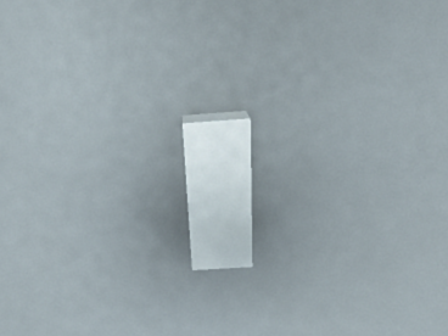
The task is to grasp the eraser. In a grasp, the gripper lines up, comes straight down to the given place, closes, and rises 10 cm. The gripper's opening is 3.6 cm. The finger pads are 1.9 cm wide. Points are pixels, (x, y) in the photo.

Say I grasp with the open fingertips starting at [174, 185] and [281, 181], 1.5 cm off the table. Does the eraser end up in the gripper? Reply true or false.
false
